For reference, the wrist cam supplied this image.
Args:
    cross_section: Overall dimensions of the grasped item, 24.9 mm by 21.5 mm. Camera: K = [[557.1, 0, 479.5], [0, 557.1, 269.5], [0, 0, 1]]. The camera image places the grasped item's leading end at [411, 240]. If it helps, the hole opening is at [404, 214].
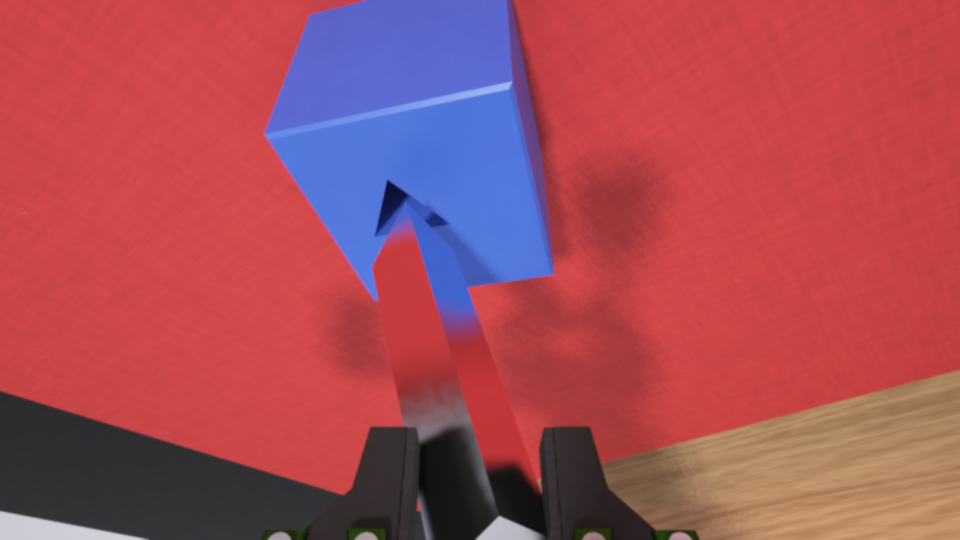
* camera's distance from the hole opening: 17.7 cm
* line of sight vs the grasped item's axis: 42°
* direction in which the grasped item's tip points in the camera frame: [-0.27, -0.68, 0.69]
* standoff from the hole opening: 15.9 mm
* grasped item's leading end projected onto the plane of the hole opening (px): [414, 202]
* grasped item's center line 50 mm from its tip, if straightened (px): [394, 401]

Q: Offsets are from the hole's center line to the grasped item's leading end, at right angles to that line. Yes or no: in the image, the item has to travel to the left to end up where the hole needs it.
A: Yes

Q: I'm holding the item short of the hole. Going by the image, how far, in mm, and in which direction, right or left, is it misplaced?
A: 2.8 mm, right

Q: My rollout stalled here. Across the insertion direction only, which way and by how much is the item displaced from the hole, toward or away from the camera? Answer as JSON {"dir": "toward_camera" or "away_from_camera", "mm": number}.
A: {"dir": "toward_camera", "mm": 6.0}

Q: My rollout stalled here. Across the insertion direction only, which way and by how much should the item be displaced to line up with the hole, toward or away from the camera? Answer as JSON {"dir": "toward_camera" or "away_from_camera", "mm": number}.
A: {"dir": "away_from_camera", "mm": 6.0}

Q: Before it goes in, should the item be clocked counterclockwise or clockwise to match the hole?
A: counterclockwise

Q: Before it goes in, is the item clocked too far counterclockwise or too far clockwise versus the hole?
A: clockwise

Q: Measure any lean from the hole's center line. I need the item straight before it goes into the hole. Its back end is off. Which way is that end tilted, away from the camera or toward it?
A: Toward the camera.

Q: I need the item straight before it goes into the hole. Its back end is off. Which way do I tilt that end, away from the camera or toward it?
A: Away from the camera.
